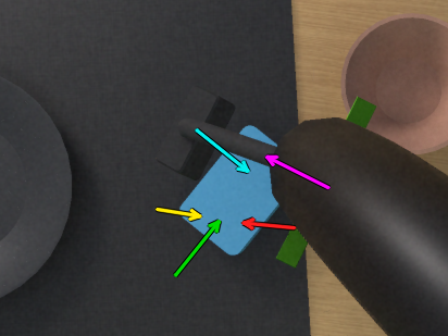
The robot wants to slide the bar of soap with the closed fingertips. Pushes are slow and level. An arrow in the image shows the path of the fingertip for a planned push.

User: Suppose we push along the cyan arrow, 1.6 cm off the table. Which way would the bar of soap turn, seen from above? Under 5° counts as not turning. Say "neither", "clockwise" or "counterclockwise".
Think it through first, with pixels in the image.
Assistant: The push goes from (196, 130) to (247, 170).
In the image, it goes mostly right.
The center of mass is at (243, 190).
The push's line passes above the center of mass.
Pushing right, above the center of mass, turns it clockwise.
Answer: clockwise
